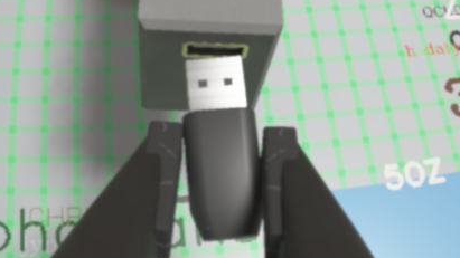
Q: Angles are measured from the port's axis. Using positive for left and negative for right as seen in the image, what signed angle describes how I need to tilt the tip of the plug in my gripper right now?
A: -5.0°
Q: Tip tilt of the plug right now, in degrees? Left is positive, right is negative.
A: +5.0°
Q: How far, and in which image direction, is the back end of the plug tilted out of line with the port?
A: 5.0° to the right
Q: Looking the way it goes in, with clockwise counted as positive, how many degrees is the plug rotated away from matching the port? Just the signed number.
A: -4.4
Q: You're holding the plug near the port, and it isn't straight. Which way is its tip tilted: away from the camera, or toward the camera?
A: toward
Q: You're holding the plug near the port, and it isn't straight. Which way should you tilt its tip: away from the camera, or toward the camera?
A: away
